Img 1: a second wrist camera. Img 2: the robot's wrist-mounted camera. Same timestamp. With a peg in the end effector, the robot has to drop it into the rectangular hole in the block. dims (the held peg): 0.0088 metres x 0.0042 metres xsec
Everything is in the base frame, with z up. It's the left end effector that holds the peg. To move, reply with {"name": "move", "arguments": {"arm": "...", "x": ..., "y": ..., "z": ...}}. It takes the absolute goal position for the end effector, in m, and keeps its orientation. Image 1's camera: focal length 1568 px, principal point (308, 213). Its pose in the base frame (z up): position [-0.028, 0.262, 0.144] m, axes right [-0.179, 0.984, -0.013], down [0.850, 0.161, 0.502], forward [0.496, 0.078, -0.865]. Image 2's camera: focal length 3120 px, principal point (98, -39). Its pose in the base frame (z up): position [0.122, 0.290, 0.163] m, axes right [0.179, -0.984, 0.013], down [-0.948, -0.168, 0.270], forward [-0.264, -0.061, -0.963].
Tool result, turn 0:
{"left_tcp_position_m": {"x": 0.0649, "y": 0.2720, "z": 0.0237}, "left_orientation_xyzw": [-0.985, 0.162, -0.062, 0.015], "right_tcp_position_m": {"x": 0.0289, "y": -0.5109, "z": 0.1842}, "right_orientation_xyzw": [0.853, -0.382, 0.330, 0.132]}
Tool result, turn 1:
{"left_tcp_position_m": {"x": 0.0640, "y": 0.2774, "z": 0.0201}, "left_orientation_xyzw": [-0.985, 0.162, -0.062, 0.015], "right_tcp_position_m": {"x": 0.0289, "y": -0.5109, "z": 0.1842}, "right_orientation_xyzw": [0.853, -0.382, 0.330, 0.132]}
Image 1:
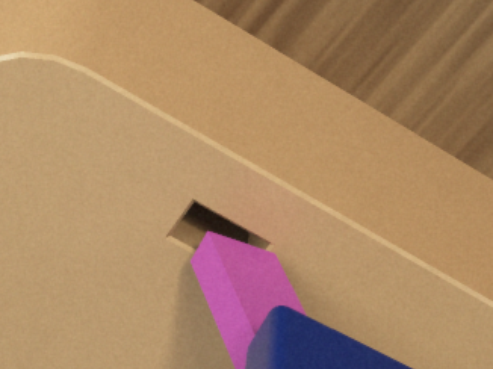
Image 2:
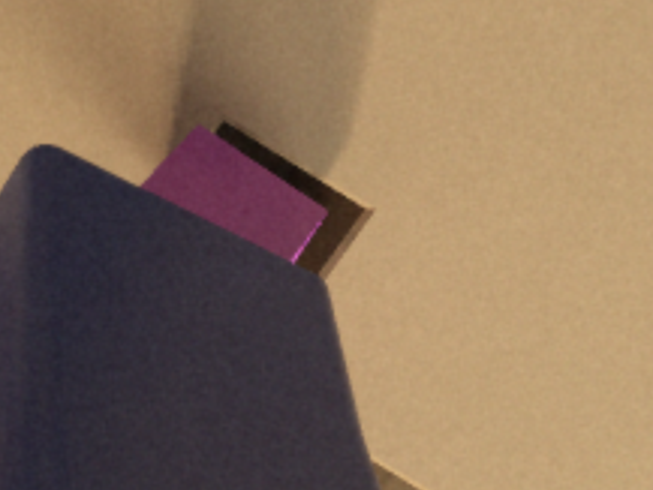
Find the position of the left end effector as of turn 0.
{"x": 0.0649, "y": 0.2720, "z": 0.0237}
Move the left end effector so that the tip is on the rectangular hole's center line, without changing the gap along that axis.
{"name": "move", "arguments": {"arm": "left", "x": 0.0632, "y": 0.2757, "z": 0.0201}}
